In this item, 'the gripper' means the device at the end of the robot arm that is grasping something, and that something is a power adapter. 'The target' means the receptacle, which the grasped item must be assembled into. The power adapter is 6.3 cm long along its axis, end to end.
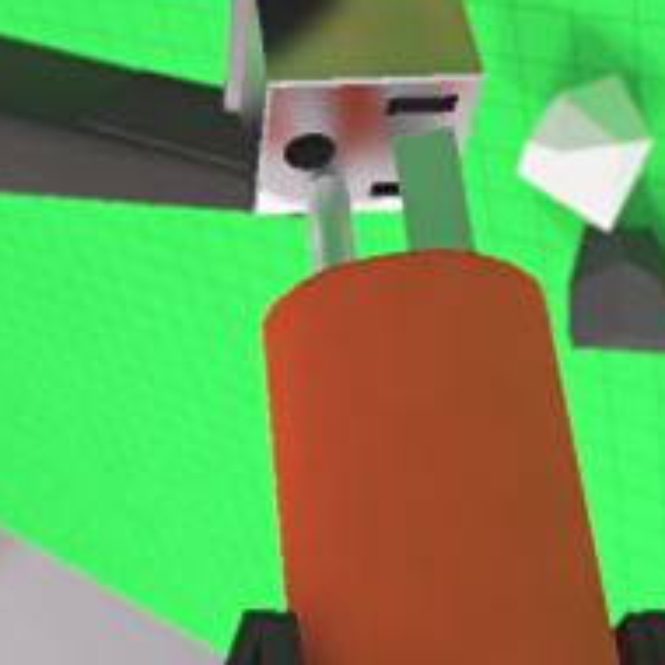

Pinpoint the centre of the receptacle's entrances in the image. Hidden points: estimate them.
(364, 150)
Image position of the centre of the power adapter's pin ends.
(380, 175)
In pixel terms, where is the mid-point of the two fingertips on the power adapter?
(448, 631)
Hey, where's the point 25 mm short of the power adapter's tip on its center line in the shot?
(409, 384)
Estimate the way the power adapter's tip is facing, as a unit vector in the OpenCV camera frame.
[0.00, -0.88, 0.48]
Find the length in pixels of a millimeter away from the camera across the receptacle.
6.4
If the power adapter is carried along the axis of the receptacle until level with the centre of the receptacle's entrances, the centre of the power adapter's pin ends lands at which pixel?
(377, 163)
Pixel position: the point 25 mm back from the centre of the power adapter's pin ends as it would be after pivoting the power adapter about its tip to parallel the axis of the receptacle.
(420, 359)
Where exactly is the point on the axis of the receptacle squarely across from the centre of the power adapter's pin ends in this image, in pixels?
(366, 162)
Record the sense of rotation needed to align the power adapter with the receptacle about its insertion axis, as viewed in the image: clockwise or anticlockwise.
clockwise
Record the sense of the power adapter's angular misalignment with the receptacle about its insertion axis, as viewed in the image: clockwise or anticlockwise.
anticlockwise
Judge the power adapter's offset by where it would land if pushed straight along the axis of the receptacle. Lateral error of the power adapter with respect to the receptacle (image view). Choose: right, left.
Right
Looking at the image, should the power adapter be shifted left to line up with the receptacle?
Yes
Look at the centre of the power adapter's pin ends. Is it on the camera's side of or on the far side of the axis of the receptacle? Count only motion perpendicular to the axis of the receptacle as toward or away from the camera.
Far side
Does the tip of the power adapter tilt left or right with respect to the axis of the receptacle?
Right
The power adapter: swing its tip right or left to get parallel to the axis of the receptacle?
Left
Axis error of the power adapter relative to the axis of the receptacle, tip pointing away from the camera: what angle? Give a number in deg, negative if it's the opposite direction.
-10
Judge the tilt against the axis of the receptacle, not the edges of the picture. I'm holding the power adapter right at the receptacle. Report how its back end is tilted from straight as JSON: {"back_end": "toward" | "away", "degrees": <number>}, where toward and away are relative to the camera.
{"back_end": "away", "degrees": 10}
